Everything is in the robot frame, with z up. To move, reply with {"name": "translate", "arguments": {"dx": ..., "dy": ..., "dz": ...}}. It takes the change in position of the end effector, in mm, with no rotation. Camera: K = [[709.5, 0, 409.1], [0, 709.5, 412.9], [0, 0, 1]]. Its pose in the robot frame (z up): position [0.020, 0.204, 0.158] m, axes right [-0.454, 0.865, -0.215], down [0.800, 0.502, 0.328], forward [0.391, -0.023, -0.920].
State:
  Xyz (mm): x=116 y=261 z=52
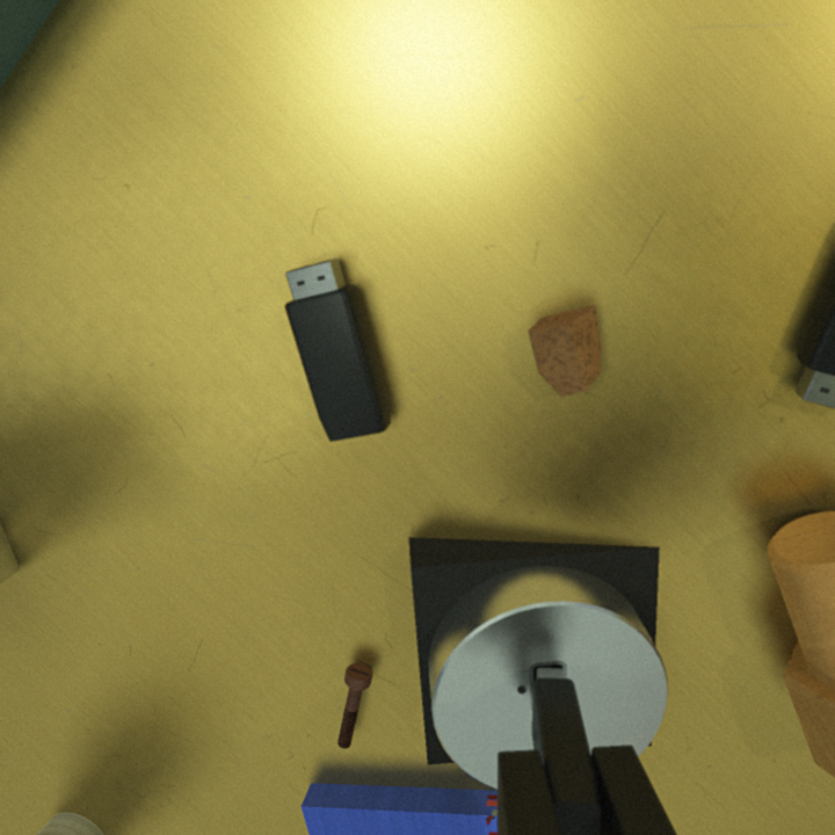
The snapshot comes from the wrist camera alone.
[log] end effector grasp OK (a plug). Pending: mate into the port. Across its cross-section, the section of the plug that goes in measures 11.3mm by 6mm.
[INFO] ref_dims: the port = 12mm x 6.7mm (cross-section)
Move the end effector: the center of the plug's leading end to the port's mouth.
{"name": "translate", "arguments": {"dx": 0, "dy": 0, "dz": -1}}
